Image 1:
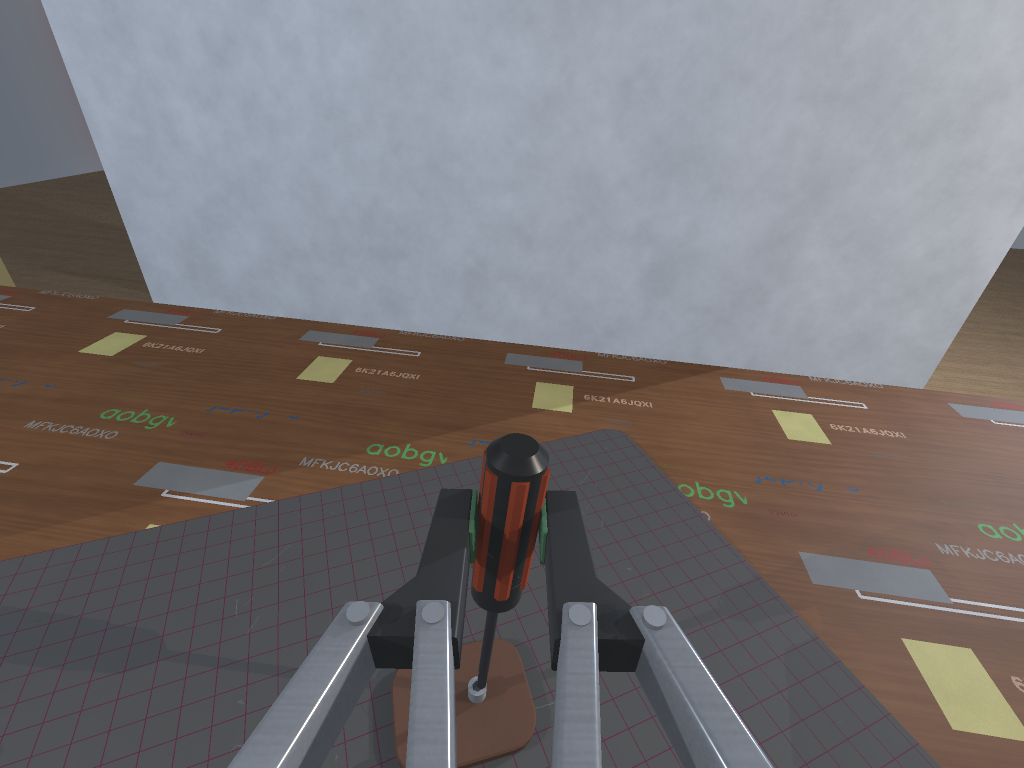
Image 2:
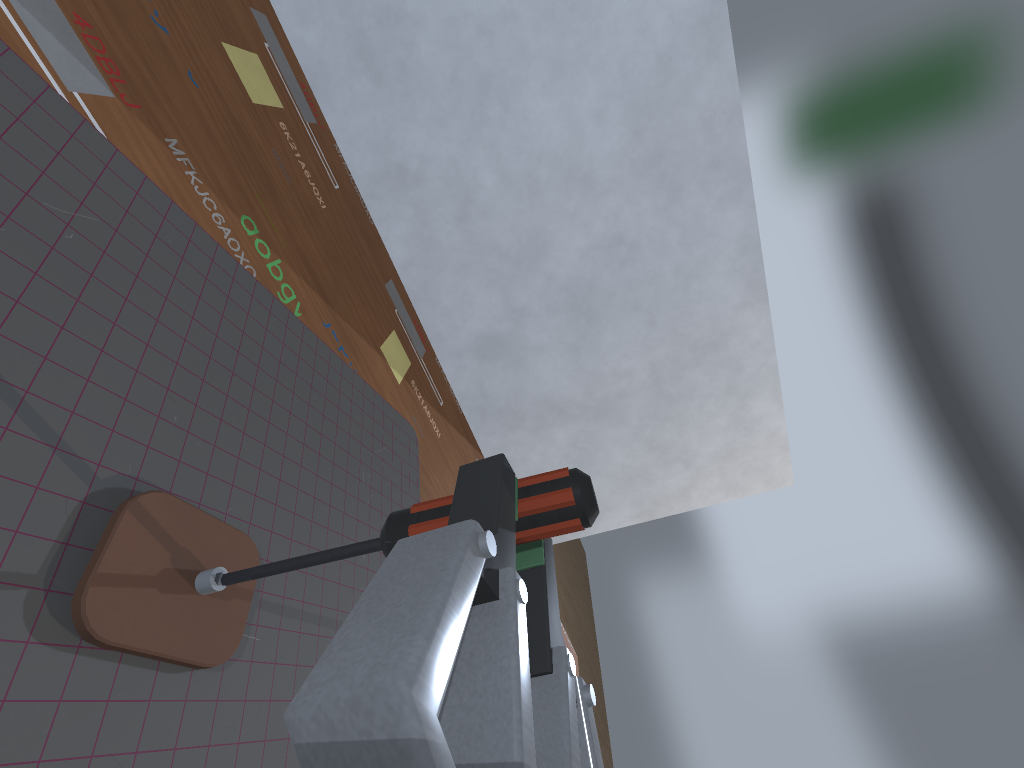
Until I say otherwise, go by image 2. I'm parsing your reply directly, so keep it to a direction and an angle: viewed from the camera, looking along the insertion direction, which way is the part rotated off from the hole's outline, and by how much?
clockwise 16°
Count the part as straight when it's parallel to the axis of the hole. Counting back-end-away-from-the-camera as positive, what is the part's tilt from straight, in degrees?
3 degrees
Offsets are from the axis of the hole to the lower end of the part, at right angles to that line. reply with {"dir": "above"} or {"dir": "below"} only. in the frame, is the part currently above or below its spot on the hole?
{"dir": "below"}
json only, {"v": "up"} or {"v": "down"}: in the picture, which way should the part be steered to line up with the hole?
{"v": "up"}
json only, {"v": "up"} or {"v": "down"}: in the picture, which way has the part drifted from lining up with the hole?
{"v": "down"}
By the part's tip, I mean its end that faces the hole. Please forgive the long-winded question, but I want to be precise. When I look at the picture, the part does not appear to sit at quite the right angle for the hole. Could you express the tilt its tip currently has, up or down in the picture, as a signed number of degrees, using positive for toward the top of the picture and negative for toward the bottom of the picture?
+2°
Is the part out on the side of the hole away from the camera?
Yes
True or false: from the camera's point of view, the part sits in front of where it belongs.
False
